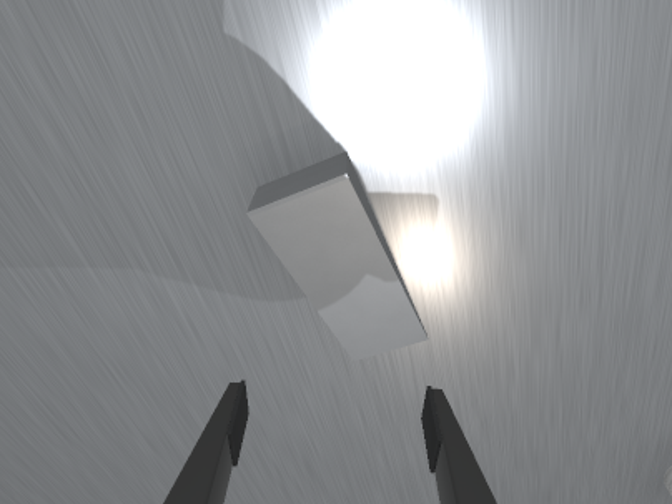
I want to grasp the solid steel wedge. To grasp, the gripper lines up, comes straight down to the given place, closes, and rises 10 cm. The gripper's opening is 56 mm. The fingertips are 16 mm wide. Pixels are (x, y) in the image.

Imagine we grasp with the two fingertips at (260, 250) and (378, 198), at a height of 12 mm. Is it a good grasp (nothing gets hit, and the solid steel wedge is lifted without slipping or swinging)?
Yes
